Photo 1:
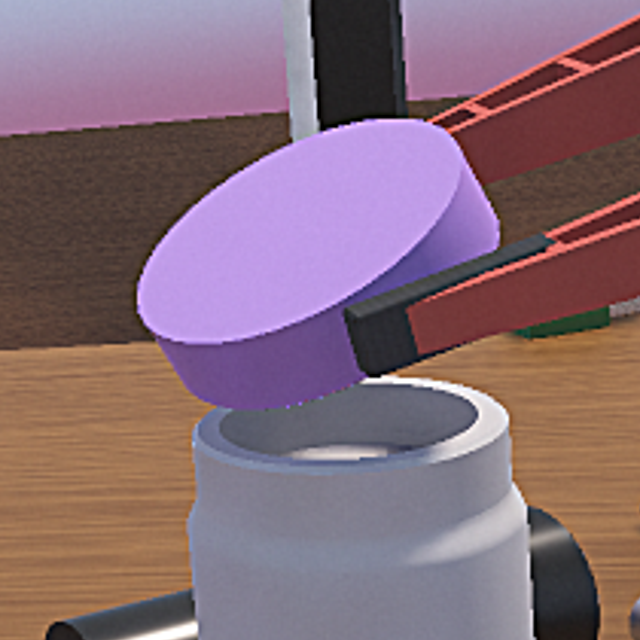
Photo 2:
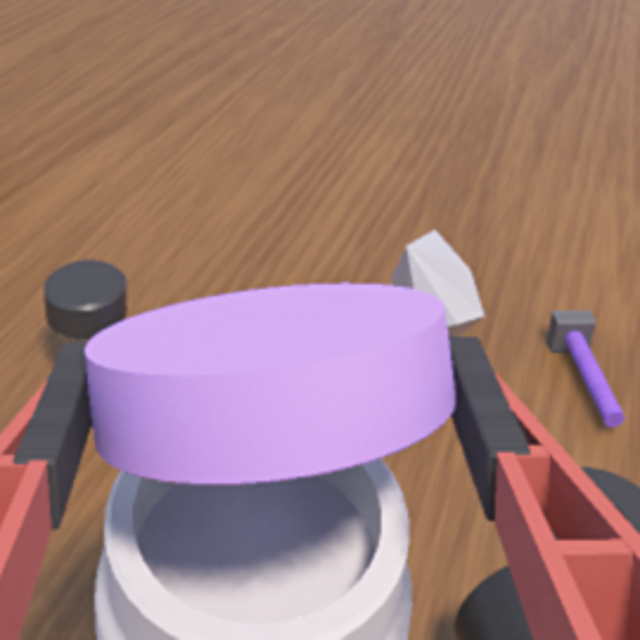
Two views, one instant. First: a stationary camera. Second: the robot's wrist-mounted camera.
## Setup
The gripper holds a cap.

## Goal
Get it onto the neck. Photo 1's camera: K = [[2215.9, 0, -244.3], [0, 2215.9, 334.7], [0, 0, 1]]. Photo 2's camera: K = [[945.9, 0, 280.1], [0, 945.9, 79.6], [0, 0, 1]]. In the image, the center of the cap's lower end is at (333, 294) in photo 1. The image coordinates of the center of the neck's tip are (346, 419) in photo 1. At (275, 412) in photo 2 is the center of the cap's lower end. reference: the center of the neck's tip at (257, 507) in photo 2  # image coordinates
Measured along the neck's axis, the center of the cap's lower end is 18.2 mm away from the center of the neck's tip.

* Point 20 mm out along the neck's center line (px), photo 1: (336, 285)
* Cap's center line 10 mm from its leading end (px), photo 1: (301, 241)
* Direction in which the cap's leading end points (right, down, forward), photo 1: [0.54, 0.75, 0.38]
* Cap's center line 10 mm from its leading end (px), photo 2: (267, 340)
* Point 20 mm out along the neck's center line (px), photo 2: (262, 402)
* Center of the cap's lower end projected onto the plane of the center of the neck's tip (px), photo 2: (270, 507)
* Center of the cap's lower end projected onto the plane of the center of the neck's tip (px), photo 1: (342, 415)
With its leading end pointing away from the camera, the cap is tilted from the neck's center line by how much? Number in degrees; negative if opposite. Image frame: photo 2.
-26.4
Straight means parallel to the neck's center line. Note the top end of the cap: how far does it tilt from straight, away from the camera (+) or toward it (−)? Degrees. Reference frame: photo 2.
26.4°
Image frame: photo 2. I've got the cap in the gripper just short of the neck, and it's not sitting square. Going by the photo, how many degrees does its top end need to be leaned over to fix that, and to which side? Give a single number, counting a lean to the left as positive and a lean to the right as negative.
-9.4°
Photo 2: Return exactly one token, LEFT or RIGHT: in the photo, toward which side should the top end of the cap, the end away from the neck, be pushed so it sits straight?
RIGHT
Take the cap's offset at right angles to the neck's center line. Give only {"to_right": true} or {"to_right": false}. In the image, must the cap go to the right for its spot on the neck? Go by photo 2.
{"to_right": false}
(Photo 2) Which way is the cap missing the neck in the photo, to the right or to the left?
It's missing it to the right.
